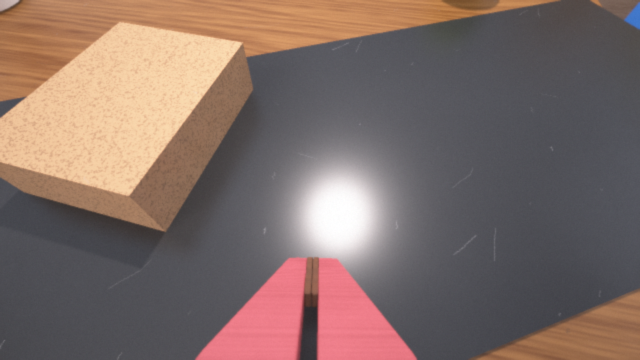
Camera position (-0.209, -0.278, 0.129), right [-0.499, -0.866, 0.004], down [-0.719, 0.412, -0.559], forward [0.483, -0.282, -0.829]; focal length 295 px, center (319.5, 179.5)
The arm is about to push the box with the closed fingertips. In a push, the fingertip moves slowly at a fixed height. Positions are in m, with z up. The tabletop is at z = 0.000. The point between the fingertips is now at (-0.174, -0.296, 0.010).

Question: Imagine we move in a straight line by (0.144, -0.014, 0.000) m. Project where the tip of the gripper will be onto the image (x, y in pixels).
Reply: (224, 64)

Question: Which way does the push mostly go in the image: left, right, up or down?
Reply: up

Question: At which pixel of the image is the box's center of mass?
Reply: (139, 113)

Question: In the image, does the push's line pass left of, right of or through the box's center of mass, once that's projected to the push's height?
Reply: Right of it

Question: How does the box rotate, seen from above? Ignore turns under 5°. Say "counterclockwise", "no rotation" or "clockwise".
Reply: counterclockwise
